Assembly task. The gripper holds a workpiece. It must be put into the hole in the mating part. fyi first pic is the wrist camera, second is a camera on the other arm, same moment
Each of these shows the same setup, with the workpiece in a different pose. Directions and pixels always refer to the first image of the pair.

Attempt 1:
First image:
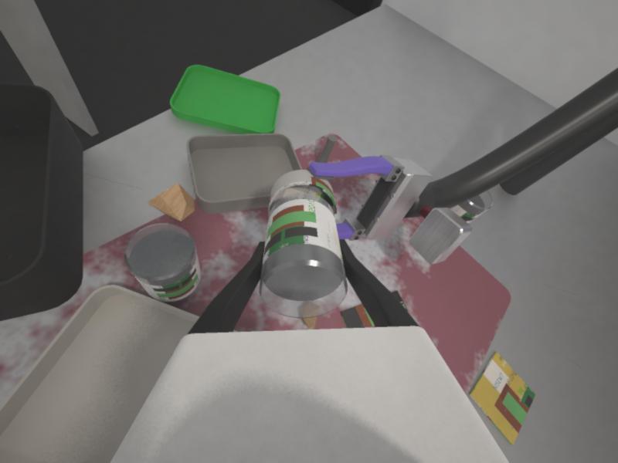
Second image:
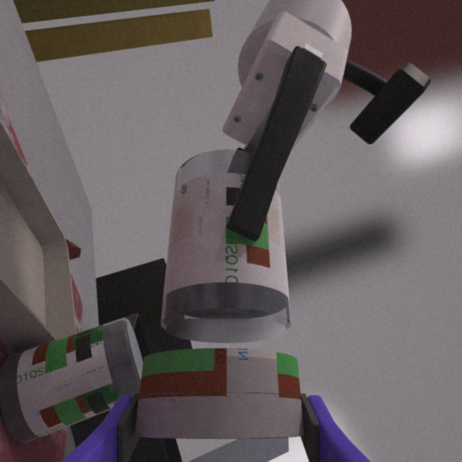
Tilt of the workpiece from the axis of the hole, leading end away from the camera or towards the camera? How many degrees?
0°
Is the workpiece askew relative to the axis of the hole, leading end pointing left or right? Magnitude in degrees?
0°
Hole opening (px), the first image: (302, 213)
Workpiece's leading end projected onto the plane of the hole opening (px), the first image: (301, 211)

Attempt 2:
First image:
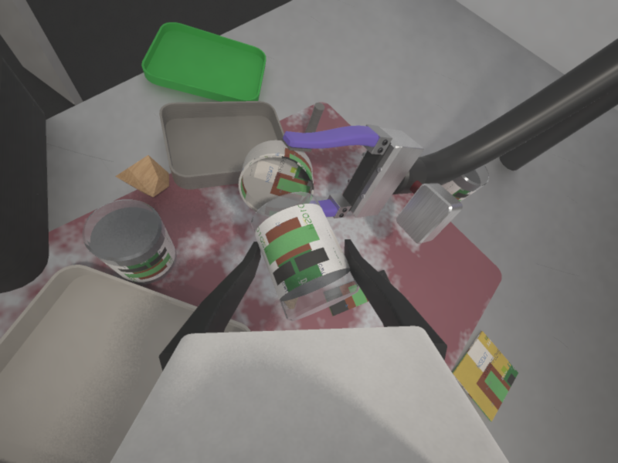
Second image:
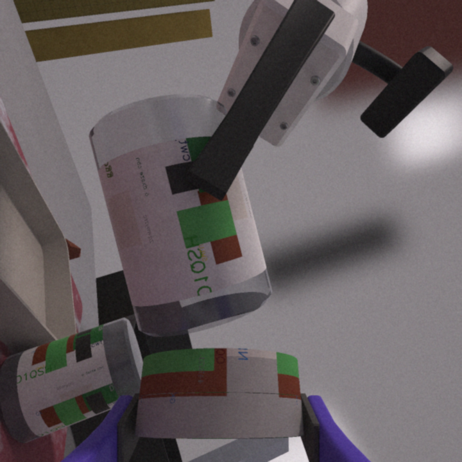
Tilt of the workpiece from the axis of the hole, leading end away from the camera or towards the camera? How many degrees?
Towards, 23°
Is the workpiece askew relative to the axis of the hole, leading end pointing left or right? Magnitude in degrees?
Left, 24°
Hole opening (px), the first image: (276, 189)
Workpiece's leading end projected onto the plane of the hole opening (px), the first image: (284, 197)

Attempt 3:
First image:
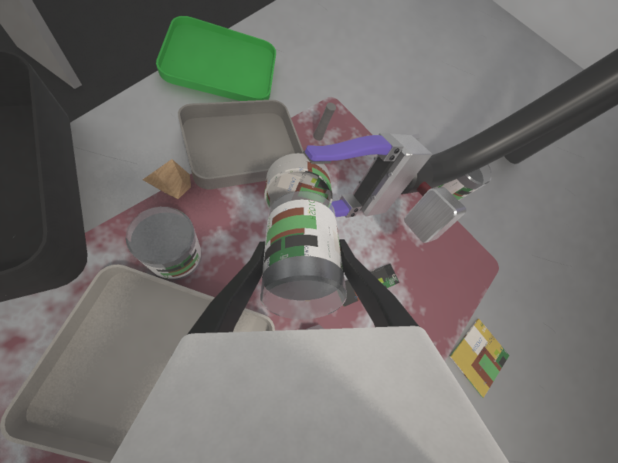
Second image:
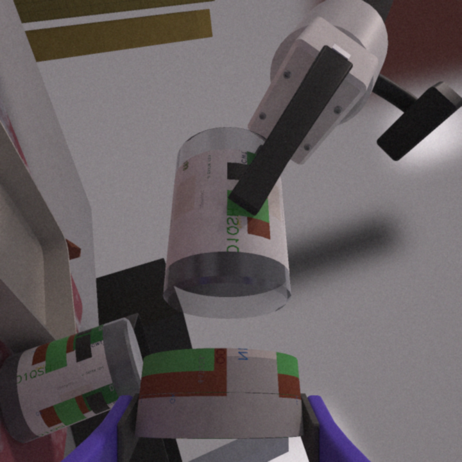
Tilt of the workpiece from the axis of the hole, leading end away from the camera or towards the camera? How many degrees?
0°
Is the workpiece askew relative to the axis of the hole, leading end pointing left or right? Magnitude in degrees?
0°
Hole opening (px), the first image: (298, 198)
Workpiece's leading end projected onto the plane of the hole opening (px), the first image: (301, 197)
